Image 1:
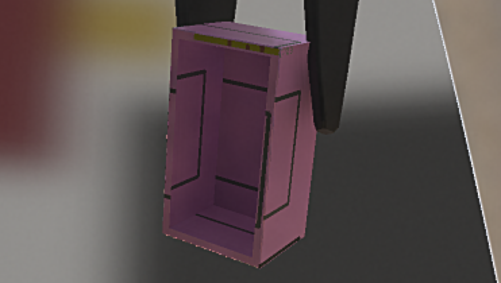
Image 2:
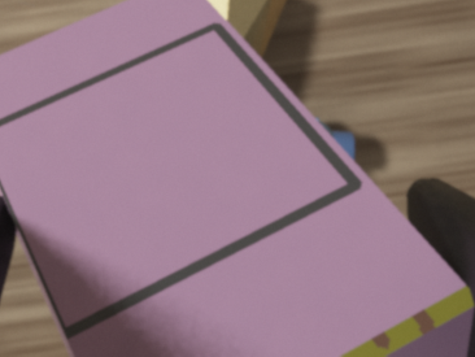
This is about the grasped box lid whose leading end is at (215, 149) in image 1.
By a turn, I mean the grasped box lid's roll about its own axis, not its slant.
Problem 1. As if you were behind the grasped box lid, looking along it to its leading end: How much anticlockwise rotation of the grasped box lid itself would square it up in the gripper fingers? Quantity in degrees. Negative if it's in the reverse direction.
-25

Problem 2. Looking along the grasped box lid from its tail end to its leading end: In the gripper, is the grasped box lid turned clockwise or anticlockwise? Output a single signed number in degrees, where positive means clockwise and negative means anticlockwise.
-25
